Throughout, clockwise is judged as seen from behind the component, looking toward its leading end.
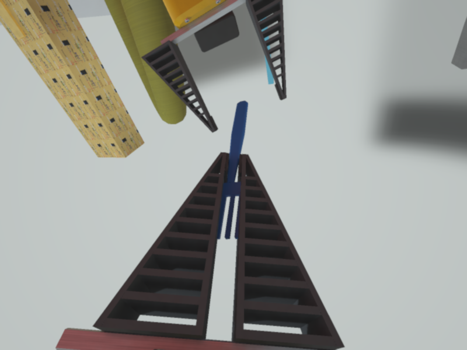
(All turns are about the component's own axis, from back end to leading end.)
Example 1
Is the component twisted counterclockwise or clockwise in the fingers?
Counterclockwise
